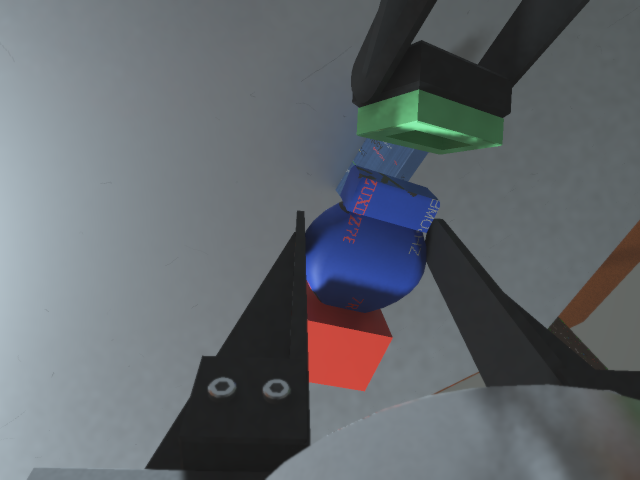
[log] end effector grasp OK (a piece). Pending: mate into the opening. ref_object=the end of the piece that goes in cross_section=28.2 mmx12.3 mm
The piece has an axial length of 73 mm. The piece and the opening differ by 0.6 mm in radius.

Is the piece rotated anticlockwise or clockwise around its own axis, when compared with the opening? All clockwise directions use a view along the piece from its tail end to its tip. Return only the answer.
Anticlockwise
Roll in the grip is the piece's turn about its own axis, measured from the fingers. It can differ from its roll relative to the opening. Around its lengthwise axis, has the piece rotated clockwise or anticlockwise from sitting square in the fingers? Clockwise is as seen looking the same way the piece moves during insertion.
Clockwise
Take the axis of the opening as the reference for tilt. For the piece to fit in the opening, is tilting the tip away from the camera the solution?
Yes
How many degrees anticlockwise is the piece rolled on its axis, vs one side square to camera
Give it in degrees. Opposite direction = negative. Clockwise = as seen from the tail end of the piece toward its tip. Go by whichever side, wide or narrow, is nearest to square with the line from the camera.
-24
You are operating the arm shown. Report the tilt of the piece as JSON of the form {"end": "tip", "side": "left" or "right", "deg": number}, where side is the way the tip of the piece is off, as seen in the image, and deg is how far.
{"end": "tip", "side": "right", "deg": 21}
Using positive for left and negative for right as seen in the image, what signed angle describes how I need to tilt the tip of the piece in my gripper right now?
21°
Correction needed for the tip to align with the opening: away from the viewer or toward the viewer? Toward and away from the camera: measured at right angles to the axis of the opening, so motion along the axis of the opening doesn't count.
Away
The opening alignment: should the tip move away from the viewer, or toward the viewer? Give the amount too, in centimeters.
Away, 1.30 cm
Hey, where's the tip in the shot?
(396, 182)
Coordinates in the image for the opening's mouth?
(430, 140)
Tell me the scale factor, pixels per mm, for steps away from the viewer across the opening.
0.7
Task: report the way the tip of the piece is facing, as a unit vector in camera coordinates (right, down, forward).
[0.34, -0.85, -0.40]
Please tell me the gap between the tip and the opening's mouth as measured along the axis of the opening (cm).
1.63 cm
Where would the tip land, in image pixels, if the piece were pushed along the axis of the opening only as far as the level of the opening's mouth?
(399, 131)
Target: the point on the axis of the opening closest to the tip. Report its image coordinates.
(427, 188)
